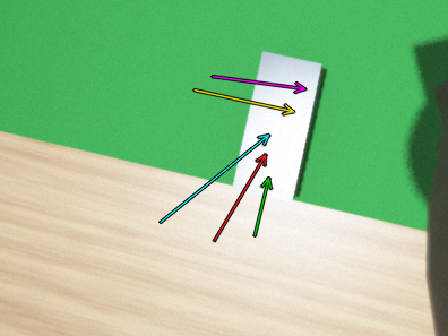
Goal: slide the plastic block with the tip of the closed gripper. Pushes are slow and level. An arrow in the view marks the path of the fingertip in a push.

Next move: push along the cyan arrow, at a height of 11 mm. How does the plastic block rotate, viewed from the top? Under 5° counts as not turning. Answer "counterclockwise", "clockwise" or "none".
counterclockwise
